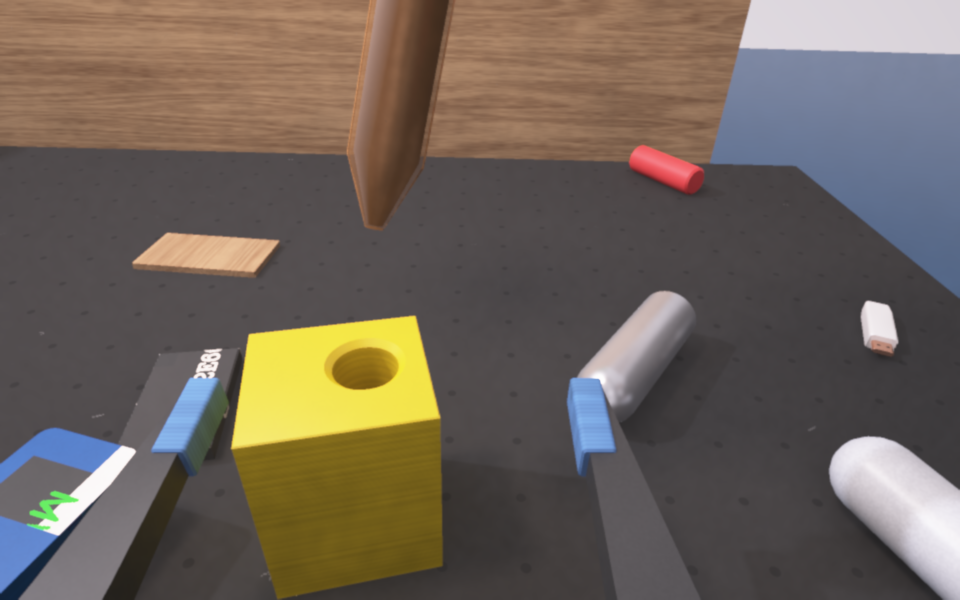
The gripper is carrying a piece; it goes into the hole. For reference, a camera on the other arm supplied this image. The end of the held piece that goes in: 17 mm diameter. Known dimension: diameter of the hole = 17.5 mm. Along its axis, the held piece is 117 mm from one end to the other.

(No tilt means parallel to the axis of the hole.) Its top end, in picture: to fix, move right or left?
left
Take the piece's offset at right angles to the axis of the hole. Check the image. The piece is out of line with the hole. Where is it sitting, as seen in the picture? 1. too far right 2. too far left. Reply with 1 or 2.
1
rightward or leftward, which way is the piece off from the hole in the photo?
rightward
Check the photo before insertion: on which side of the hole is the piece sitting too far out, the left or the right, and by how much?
The right, 5.2 mm
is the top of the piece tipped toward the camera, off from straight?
no
